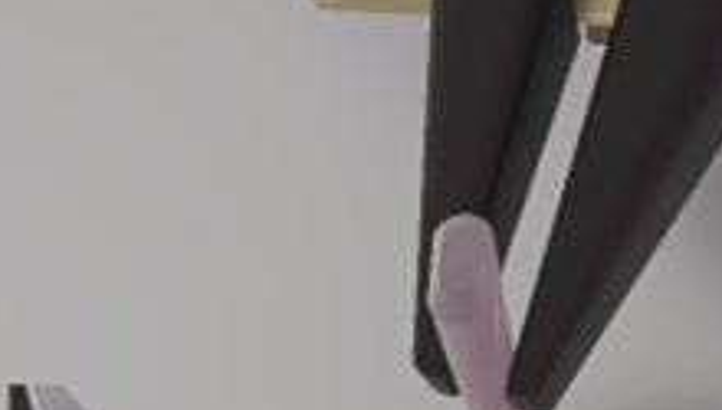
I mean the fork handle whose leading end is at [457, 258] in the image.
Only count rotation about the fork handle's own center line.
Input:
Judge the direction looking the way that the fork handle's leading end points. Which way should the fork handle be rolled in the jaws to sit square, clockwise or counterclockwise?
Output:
counterclockwise

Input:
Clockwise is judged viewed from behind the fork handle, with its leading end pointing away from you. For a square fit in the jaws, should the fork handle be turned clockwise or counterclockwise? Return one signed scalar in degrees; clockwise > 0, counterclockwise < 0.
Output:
-12

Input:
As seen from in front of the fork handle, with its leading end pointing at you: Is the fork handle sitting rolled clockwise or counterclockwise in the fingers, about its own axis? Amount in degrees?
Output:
12° counterclockwise
